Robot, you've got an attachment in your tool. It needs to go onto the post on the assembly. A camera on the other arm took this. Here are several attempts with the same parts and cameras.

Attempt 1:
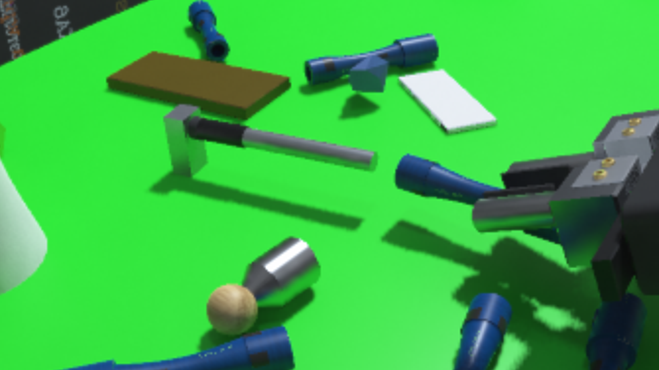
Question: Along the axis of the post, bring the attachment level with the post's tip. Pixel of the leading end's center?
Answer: [374, 165]

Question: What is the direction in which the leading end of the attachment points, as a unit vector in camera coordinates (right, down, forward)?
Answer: [-0.80, -0.28, 0.53]

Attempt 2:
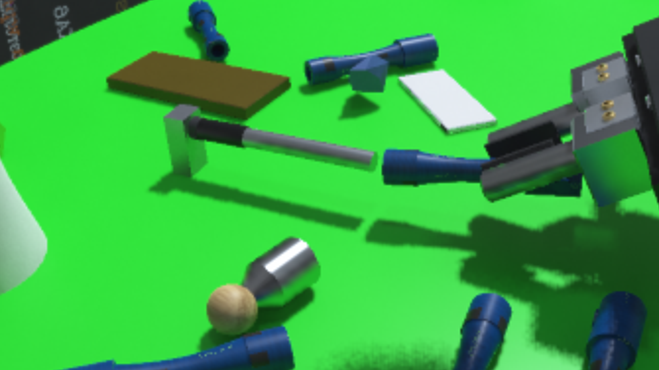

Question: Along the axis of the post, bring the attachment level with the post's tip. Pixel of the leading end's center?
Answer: [372, 164]

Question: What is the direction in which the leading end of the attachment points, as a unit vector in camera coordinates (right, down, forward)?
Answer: [-0.95, -0.05, 0.30]

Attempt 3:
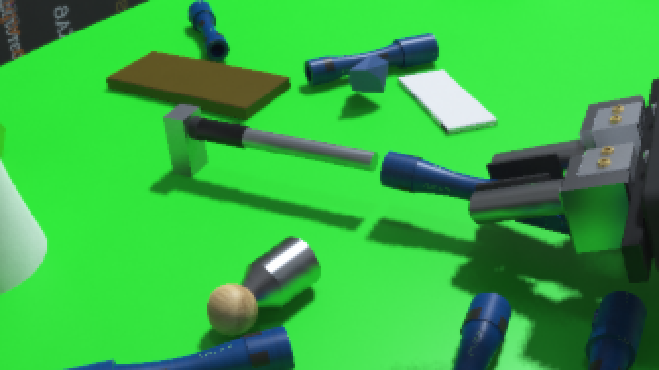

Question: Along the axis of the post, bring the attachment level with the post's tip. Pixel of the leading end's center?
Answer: [373, 165]

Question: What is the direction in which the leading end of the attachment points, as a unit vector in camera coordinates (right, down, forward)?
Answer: [-0.90, -0.23, 0.38]

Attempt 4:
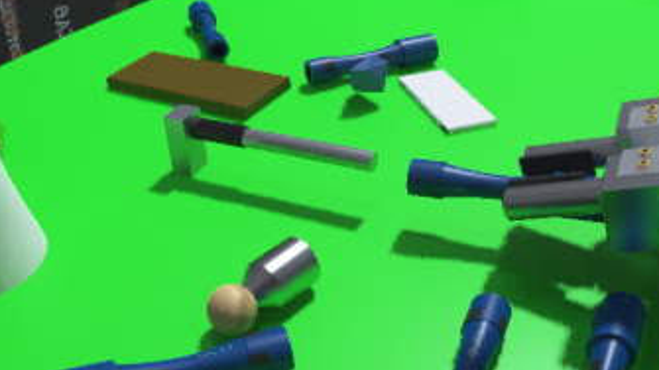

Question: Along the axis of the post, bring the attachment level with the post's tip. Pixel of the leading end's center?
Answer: [369, 168]

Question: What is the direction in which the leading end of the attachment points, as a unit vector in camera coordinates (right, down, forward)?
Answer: [-0.93, -0.12, 0.33]

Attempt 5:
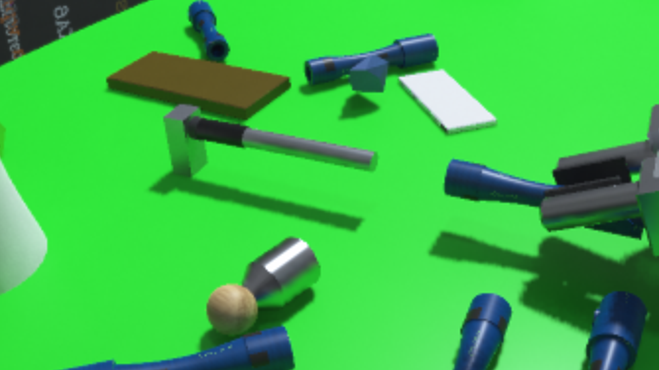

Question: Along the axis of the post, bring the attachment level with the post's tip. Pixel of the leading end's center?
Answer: [374, 162]

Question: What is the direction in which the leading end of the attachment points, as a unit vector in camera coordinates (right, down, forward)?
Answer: [-0.89, -0.20, 0.40]

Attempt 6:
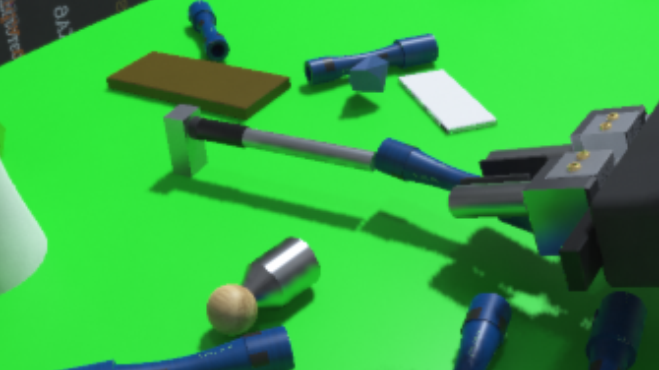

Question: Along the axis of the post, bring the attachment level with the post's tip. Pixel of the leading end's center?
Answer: [379, 153]

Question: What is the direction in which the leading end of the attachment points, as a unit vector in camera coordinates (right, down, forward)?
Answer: [-0.79, -0.33, 0.51]

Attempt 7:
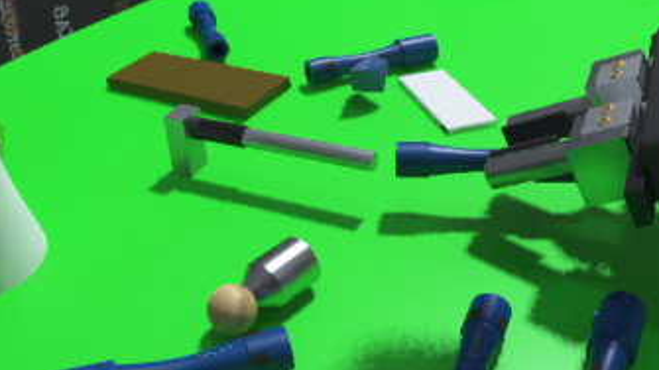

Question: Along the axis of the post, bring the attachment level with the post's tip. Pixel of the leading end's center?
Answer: [378, 156]

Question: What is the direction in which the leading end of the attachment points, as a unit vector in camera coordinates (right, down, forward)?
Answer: [-0.99, -0.01, 0.14]

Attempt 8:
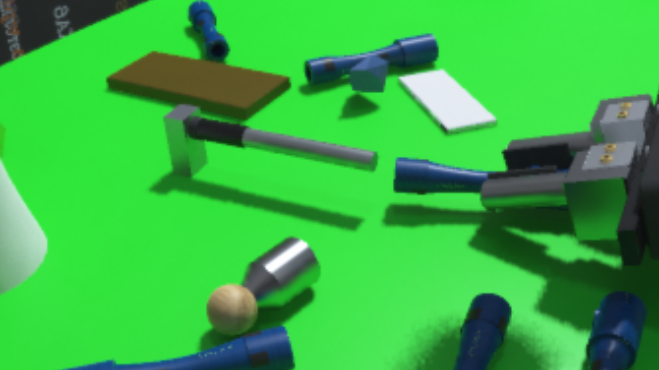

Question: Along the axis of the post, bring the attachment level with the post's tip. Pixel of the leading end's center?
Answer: [380, 171]

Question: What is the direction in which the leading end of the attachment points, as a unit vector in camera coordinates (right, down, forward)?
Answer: [-0.98, -0.09, 0.16]
